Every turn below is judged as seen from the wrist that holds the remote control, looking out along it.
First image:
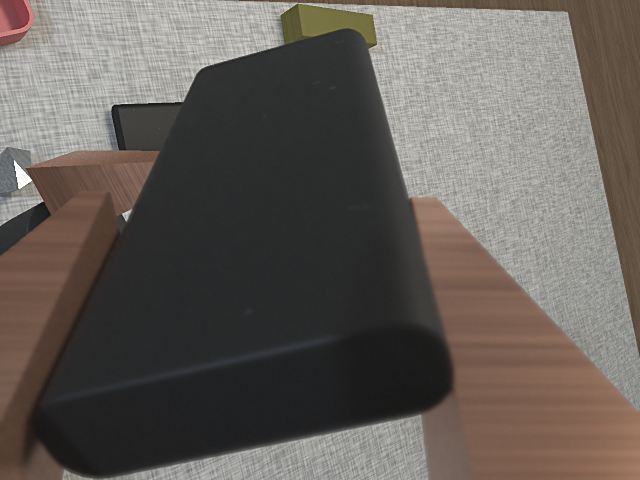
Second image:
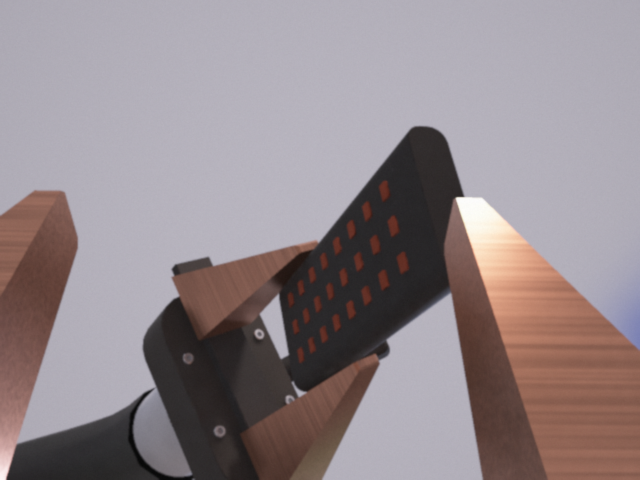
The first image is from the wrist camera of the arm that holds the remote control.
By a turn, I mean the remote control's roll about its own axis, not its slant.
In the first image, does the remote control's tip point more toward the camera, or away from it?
away
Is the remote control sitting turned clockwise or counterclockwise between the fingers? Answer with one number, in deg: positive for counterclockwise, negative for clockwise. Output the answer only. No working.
17
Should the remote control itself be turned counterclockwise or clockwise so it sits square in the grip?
clockwise
